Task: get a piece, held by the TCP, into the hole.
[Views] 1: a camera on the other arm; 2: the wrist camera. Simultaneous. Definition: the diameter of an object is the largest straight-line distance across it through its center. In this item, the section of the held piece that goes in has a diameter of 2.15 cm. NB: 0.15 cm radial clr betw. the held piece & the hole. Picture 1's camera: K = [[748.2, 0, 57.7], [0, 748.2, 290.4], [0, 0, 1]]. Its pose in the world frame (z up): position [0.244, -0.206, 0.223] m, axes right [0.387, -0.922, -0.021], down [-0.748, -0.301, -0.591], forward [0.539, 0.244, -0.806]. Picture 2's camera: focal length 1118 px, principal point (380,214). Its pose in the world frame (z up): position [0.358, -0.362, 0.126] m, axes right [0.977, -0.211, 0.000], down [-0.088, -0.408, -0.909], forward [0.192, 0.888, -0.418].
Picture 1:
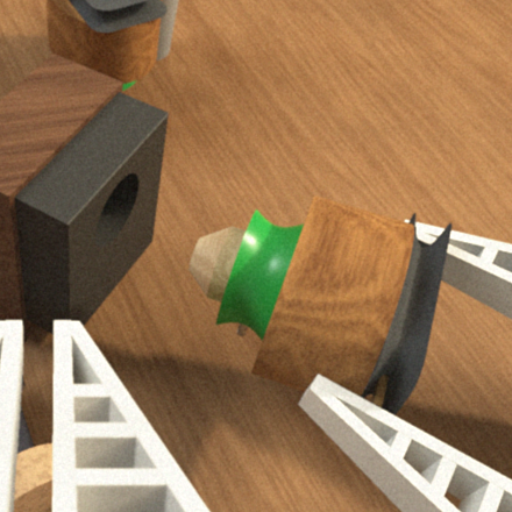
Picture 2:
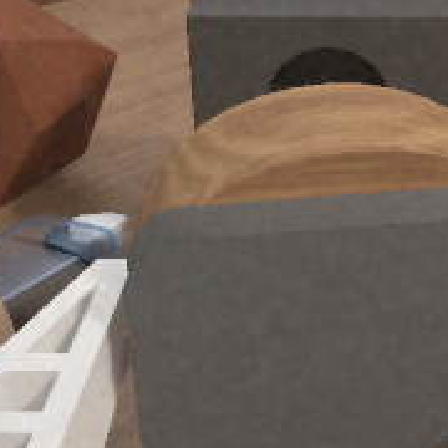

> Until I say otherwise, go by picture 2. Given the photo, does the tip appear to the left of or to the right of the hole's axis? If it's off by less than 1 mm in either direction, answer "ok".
Left

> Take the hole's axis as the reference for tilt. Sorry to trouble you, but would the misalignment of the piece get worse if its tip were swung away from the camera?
Yes

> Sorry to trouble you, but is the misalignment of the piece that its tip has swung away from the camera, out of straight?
Yes

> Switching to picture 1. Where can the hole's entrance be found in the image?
(117,210)

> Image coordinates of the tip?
(194,254)

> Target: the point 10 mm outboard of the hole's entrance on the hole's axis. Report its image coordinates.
(146,224)

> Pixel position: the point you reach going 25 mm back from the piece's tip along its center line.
(280,281)

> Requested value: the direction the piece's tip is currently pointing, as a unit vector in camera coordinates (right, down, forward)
[-0.91, -0.32, 0.27]

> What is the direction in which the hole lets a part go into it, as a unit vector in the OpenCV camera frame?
[-0.82, -0.45, 0.35]

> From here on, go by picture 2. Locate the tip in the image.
(310,162)

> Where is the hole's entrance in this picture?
(328,108)

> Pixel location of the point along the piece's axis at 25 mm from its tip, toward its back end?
(330,222)

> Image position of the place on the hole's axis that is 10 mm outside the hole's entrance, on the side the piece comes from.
(326,126)

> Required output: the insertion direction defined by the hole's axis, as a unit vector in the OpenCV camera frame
[0.00, -0.42, 0.91]

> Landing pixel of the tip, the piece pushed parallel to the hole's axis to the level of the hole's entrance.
(318,108)

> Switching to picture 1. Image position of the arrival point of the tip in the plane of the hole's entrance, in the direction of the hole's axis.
(114,214)

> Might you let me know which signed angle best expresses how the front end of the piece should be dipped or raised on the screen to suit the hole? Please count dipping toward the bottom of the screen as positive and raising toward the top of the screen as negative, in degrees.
-8°

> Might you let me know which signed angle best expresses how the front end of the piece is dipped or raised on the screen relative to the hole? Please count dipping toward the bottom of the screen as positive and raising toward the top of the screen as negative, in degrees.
+8°

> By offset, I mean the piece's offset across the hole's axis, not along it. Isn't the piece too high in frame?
No

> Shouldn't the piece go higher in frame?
Yes
